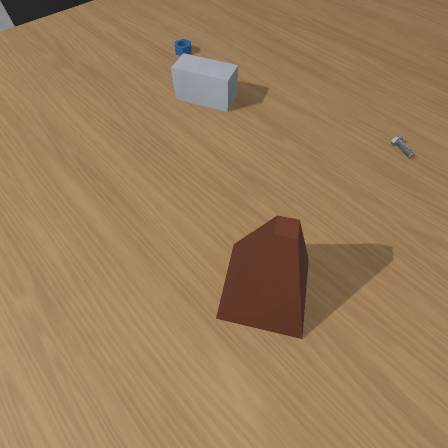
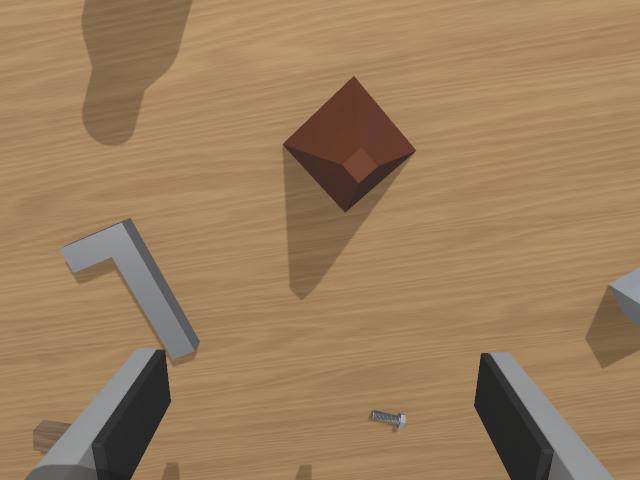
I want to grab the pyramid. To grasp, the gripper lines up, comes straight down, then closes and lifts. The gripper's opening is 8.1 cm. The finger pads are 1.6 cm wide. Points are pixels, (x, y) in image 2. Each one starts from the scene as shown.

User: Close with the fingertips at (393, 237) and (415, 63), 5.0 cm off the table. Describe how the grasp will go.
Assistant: It slips out as the fingers close.

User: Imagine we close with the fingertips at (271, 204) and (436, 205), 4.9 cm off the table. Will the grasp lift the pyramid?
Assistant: No.

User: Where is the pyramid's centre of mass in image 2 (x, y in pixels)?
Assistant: (351, 151)

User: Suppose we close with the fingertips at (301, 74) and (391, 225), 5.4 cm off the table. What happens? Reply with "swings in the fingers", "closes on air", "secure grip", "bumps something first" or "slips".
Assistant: secure grip

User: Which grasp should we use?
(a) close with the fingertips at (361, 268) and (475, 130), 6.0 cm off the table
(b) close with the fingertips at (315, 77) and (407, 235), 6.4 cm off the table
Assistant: (b)

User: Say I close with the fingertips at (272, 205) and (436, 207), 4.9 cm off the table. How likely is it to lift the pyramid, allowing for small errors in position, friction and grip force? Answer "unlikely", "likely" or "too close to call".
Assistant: unlikely

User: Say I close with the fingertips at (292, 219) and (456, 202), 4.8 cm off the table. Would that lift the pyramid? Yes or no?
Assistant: No

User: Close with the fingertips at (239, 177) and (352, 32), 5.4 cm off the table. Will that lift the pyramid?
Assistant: No
